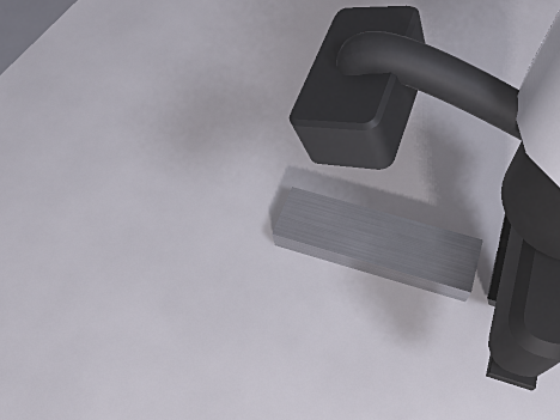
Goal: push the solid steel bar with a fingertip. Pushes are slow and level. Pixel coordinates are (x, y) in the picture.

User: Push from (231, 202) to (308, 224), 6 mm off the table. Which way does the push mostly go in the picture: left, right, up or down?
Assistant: right

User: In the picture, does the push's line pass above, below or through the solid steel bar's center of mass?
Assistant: Through it

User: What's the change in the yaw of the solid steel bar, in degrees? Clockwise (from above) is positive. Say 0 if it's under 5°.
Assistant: 0
